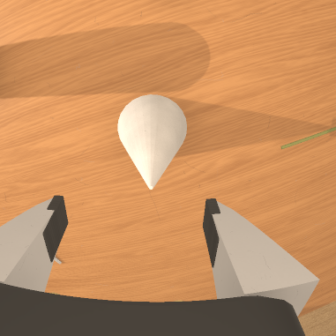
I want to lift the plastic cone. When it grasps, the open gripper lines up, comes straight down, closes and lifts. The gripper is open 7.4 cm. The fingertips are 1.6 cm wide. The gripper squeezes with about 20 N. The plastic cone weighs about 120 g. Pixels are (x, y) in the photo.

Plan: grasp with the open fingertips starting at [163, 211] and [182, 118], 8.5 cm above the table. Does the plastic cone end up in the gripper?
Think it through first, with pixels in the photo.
Way in: clear.
The fingers overlap it by 0.7 cm from their tips.
They only catch its edge, so the first finger pushes it aside.
Answer: No.
